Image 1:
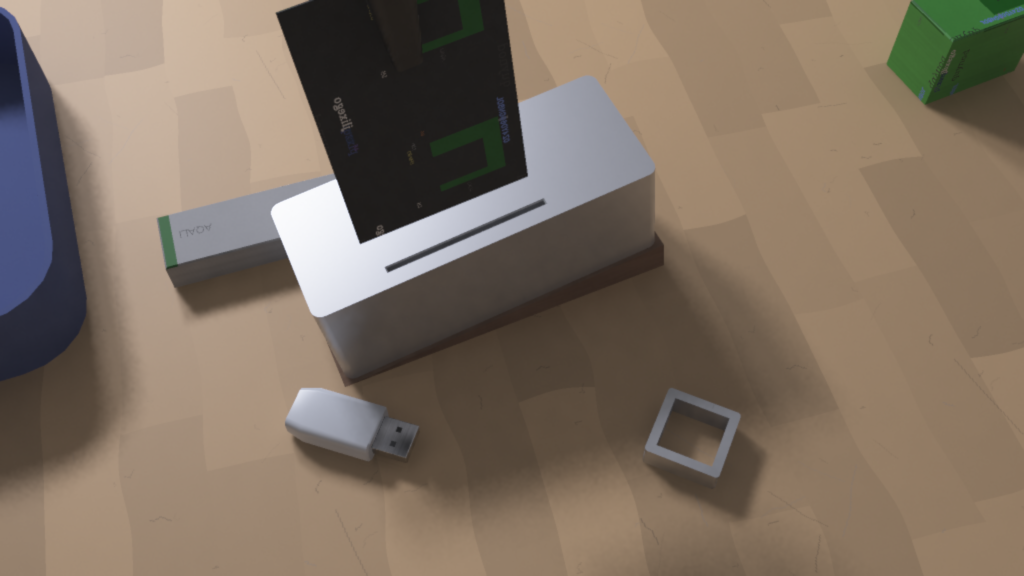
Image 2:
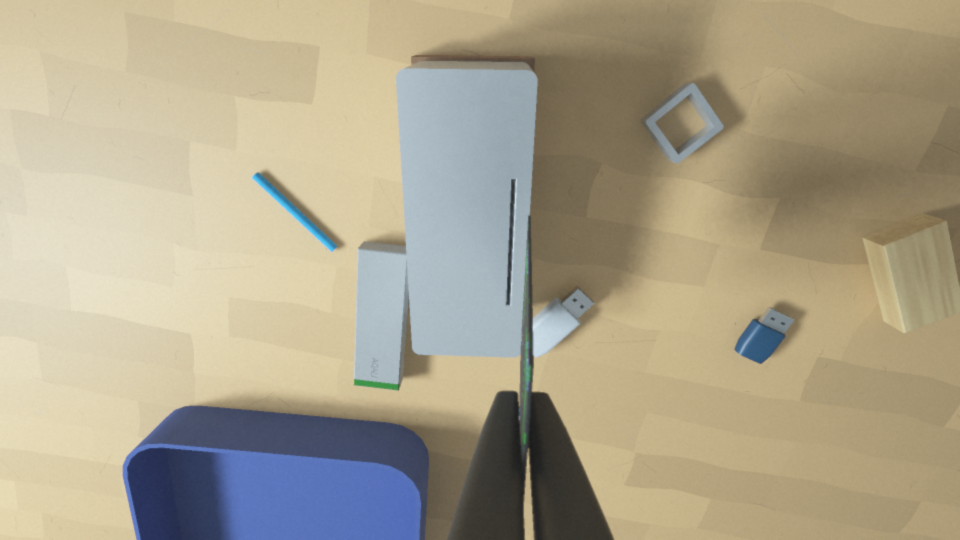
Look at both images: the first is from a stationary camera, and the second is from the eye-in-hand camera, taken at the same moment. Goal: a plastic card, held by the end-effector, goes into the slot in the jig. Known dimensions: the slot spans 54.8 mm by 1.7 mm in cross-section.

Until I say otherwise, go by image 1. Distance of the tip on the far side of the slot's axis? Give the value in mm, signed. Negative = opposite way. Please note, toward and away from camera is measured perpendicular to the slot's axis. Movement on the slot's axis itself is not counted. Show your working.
Image 1: tip at (444, 209), slot at (466, 235)
Image 2: tip at (525, 286), slot at (510, 246)
Let g be the gap along the axis, d the offset away from image 1's camera, and s the offset to the right in image 1
s ≈ -4.4 mm
In image 1 it looks 8.9 mm out along the axis: 0.58 g + 0.81 d + 0.01 s = 8.9
In image 2 it looks 4.6 mm across the axis (right is positive): -0.97 d + 0.26 s = 4.6
Solving: g = 23.7 mm, d = -5.9 mm
So: -5.9
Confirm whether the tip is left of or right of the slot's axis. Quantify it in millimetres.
Left, 4.4 mm
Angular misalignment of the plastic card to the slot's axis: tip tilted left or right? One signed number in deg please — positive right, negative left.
-1
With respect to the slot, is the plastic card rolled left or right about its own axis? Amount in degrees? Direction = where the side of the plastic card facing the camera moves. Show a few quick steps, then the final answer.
Across its tip, its midline runs from (364, 242) to (523, 177)
Matched to the slot, that would run from (364, 242) to (523, 177)
So it's rolled about 0°
So: 0 deg
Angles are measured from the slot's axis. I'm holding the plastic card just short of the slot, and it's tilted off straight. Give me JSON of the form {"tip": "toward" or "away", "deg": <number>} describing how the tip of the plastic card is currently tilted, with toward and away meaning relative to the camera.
{"tip": "toward", "deg": 3}
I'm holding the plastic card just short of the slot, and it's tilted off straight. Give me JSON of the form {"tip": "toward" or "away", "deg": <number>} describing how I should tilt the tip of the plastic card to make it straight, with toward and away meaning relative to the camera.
{"tip": "away", "deg": 3}
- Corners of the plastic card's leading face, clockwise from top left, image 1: (363, 241), (522, 176), (524, 178), (364, 243)
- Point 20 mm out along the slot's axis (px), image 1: (456, 197)
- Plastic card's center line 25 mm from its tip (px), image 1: (430, 152)
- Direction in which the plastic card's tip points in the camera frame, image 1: [0.10, 0.57, 0.81]
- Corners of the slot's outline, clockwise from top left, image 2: (511, 180), (515, 181), (510, 304), (506, 304)
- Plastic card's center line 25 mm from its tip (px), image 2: (525, 322)
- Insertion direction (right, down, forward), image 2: [0.04, -0.44, 0.90]
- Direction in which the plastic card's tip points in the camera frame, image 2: [0.09, -0.41, 0.91]
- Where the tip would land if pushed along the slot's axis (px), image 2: (522, 258)
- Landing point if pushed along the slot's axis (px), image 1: (457, 253)
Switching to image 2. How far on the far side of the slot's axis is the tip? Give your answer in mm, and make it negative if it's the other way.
5.9
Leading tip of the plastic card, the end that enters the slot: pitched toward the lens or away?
Away
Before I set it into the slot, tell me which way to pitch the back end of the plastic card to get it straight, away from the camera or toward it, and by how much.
Away from the camera by 2°
